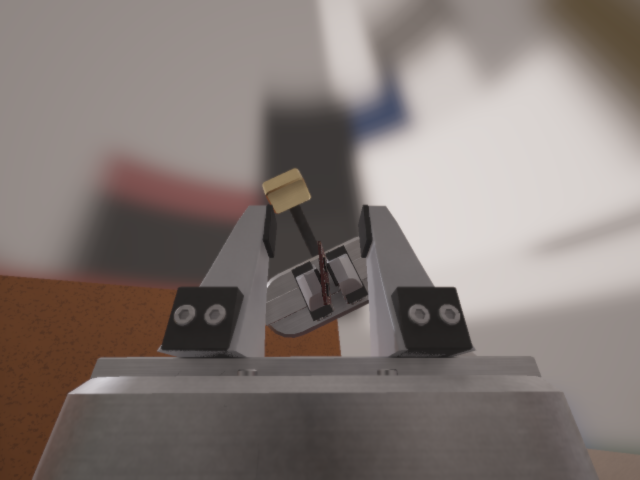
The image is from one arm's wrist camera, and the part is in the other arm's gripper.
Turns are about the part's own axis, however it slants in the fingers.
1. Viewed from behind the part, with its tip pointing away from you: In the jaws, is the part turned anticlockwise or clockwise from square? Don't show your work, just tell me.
anticlockwise

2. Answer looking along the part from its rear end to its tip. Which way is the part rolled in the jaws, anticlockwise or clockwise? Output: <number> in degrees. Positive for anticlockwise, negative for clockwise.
19
